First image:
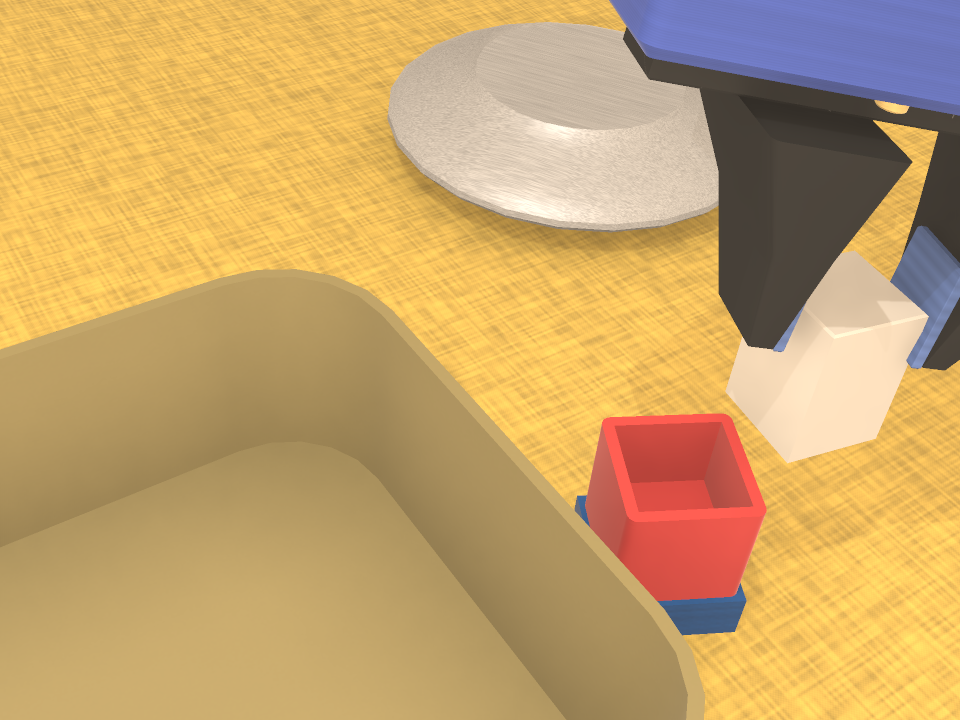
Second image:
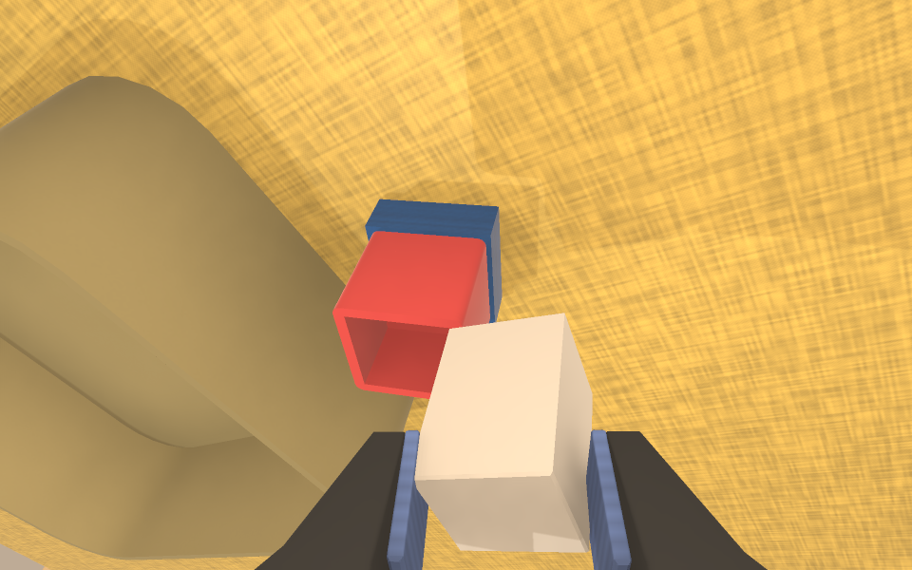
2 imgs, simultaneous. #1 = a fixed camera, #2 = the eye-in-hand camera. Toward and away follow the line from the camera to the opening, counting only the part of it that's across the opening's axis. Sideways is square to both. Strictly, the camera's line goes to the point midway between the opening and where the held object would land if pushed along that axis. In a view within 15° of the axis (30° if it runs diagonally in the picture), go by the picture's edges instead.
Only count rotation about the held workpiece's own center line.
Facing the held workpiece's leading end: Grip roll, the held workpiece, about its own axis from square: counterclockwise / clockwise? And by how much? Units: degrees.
clockwise, 17°

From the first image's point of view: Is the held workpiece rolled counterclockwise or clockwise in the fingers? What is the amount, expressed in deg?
counterclockwise, 17°

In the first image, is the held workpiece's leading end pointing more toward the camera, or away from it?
away

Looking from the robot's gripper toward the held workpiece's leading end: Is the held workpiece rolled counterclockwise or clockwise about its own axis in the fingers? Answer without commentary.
counterclockwise

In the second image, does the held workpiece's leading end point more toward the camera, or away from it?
away
